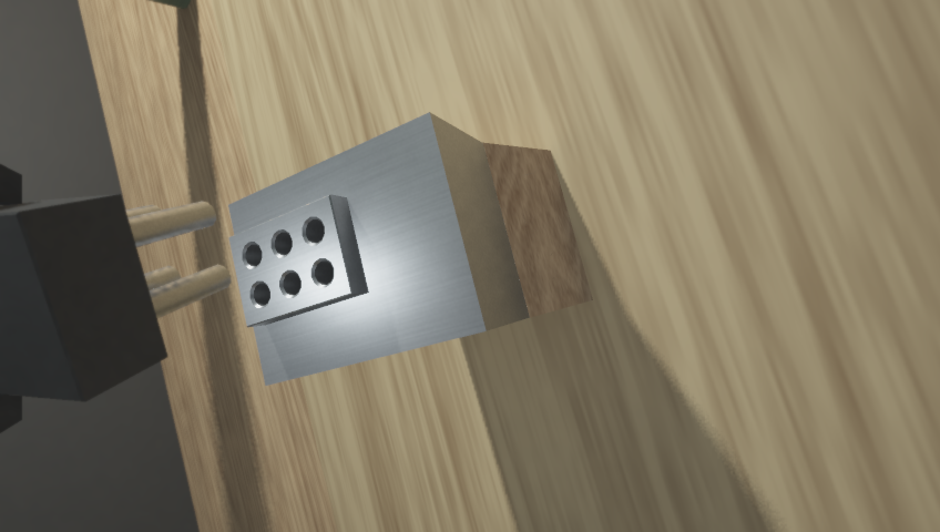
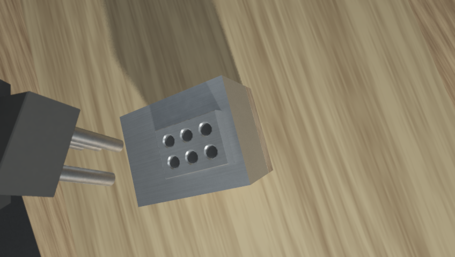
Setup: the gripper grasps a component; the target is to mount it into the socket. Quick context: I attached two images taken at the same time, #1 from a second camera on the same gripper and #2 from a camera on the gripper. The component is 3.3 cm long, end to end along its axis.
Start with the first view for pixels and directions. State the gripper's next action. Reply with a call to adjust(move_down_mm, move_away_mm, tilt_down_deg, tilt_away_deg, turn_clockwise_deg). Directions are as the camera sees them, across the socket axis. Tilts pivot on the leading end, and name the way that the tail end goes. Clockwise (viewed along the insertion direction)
adjust(3.2, 12.8, -17, 7, -16)
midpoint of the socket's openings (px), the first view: [285, 263]
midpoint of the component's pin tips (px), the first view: [163, 247]
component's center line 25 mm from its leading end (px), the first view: [21, 290]
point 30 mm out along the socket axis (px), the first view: [189, 263]
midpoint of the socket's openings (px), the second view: [188, 146]
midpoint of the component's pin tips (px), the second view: [95, 160]
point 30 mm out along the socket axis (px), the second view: [149, 151]
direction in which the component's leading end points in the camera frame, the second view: [0.49, 0.29, 0.82]
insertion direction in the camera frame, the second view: [0.41, 0.00, 0.91]
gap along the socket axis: 45.3 mm
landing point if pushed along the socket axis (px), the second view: [169, 150]
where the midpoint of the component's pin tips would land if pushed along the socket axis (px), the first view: [321, 253]
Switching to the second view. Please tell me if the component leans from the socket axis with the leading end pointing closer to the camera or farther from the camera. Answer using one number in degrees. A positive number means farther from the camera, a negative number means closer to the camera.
-4
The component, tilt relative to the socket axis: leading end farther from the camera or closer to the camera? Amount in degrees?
closer, 4 degrees
